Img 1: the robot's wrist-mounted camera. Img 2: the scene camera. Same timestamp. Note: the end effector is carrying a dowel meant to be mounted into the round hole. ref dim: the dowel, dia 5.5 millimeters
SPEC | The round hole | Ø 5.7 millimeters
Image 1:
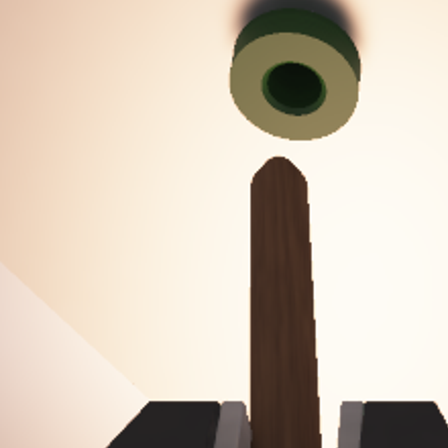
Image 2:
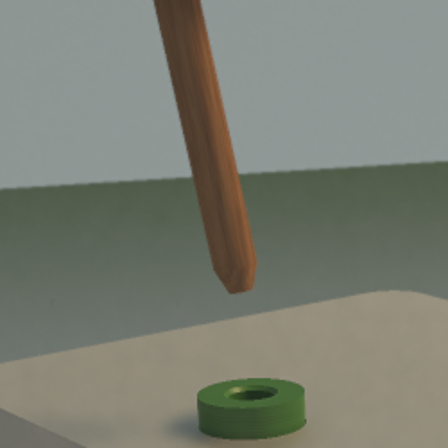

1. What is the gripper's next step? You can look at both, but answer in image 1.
Swing the dowel's rear end 5° left and 10° farther from the camera, pivoting on its tip. Shift the dowel 0.5 mm farther from the camera. Then slide it straight in.
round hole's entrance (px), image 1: [294, 89]
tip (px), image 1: [279, 169]
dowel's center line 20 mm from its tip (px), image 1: [281, 292]
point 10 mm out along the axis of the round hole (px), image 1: [285, 151]
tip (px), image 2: [241, 291]
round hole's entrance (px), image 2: [251, 392]
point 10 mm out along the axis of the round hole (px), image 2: [246, 316]
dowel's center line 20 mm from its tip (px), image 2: [206, 132]
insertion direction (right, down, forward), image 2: [-0.01, 0.96, 0.29]
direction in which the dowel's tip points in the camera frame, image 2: [0.17, 0.96, 0.22]
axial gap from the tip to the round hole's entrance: 13.3 mm
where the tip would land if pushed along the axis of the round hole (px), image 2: [246, 393]
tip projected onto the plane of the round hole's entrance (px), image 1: [291, 84]
